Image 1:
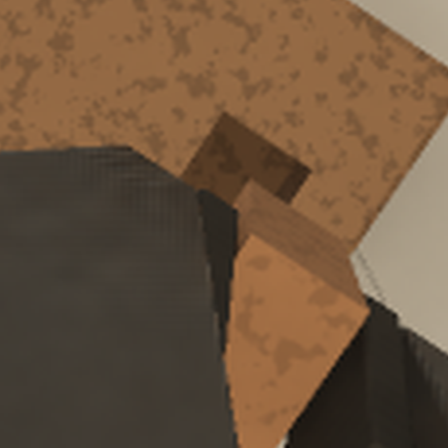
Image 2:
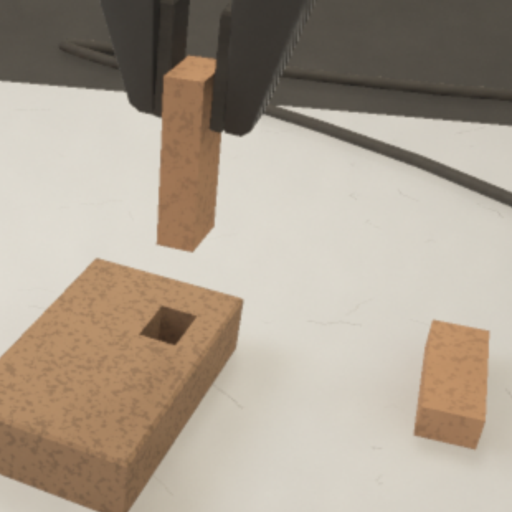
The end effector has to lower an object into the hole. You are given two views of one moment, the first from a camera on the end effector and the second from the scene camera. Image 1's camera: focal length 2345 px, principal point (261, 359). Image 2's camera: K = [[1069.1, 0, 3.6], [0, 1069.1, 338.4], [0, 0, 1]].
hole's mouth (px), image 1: (222, 209)
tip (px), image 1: (246, 283)
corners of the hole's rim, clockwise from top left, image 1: (224, 111), (313, 170), (220, 305), (131, 248)
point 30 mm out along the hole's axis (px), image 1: (239, 278)
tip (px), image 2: (185, 235)
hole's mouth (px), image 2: (168, 325)
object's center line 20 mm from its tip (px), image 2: (192, 127)
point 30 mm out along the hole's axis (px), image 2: (184, 180)
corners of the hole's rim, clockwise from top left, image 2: (161, 305), (197, 315), (175, 345), (138, 334)
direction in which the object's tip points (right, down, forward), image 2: [0.04, 0.84, 0.55]
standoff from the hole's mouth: 20.2 mm
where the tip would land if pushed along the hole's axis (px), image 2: (174, 330)
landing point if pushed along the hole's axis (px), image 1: (233, 236)

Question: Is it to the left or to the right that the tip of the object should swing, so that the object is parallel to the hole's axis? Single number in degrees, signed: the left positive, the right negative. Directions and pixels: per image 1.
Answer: 2.3

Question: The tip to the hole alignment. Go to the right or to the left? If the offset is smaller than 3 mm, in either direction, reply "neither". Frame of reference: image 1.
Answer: neither

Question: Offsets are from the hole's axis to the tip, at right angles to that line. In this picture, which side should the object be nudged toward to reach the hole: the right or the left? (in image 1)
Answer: It should be nudged toward the left.

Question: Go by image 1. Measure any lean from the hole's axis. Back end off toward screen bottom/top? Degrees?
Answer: Toward screen top, 1.8°

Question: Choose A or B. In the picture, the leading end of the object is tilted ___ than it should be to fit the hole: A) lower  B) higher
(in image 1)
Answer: A

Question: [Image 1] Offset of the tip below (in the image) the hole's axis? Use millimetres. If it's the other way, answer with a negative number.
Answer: 1.9
